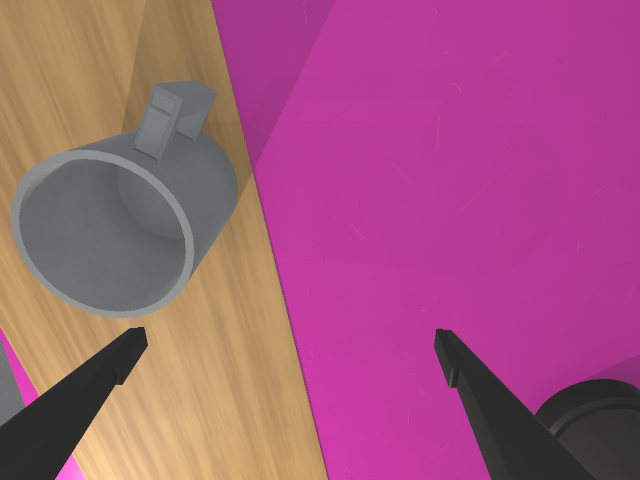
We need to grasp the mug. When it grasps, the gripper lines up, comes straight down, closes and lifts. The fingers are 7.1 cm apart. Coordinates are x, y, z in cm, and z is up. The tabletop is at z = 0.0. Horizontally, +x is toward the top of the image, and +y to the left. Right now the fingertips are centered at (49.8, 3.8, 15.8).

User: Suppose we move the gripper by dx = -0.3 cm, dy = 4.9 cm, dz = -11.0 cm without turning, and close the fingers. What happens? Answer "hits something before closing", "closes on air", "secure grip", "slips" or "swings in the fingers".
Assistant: secure grip

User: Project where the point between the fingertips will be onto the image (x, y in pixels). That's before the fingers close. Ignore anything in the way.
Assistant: (212, 206)

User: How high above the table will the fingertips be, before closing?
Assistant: 4.8 cm
